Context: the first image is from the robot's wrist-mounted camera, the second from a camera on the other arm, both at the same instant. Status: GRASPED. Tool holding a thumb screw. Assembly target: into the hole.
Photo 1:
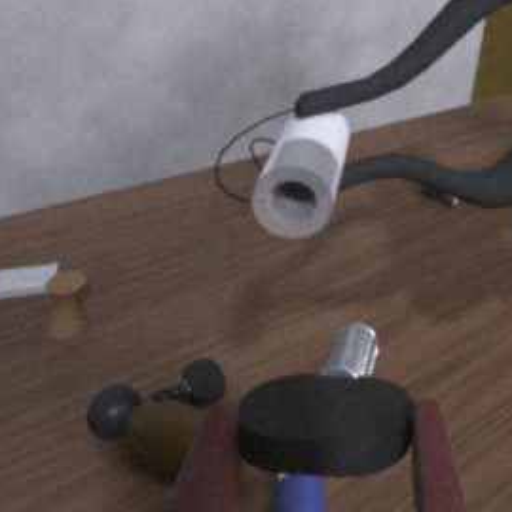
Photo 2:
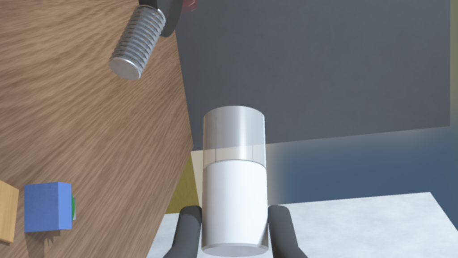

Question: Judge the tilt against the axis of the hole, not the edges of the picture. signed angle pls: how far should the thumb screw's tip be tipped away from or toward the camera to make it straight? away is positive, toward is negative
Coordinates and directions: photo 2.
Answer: +3°
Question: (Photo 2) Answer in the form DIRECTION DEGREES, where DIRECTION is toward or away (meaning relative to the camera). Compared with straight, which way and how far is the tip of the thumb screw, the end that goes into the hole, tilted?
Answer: toward 3
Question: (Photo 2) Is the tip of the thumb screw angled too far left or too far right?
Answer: Too far left
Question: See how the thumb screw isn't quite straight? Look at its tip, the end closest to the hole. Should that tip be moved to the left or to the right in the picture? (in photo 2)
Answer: Right
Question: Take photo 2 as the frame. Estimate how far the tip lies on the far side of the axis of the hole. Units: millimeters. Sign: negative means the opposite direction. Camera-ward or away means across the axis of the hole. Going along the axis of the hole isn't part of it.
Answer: -9
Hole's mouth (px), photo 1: (292, 202)
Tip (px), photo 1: (356, 344)
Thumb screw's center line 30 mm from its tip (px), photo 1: (317, 442)
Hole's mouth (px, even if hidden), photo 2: (234, 119)
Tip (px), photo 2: (124, 70)
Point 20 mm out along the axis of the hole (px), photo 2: (233, 48)
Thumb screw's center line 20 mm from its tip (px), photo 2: (155, 5)
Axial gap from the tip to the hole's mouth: 7 mm
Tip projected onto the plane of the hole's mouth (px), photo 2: (121, 97)
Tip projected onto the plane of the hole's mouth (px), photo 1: (359, 318)
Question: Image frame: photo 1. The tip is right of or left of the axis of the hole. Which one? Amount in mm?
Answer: Right, 16 mm
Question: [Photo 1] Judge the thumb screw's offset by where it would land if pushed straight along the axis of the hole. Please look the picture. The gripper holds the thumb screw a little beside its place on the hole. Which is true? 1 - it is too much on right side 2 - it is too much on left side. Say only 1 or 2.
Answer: 1
